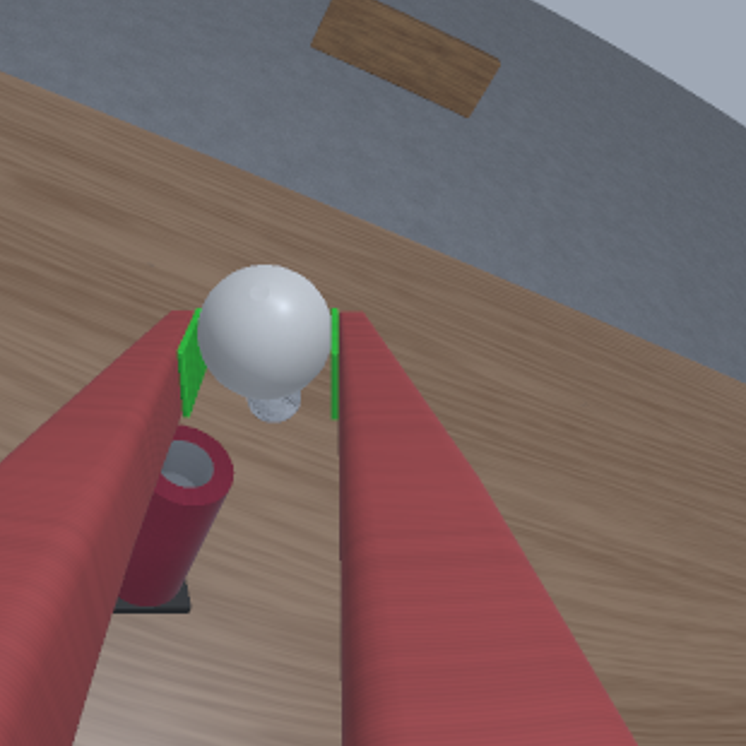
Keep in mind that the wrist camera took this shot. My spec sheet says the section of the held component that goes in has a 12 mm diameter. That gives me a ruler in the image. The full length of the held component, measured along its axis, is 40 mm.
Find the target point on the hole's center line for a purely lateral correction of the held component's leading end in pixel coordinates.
[201, 422]

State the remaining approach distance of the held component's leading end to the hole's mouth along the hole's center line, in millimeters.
13.9 mm

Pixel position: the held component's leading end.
[274, 400]

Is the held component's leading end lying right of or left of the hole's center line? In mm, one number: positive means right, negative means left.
+11.9

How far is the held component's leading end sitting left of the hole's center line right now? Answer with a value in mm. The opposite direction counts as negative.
-11.9

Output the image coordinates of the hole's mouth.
[185, 463]

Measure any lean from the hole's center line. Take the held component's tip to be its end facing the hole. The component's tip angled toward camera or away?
away

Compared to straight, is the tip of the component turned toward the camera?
No

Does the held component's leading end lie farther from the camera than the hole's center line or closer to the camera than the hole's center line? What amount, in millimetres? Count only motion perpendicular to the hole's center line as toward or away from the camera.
15.5 mm farther

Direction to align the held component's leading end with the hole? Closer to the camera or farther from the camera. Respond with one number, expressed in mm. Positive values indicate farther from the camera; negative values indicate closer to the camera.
-15.5

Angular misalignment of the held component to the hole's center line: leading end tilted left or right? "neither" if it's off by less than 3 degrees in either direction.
right

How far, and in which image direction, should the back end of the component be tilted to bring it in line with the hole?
17° to the right

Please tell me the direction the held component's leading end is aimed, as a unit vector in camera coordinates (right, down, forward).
[0.00, 0.64, 0.76]

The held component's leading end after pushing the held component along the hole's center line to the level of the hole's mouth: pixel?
[254, 439]
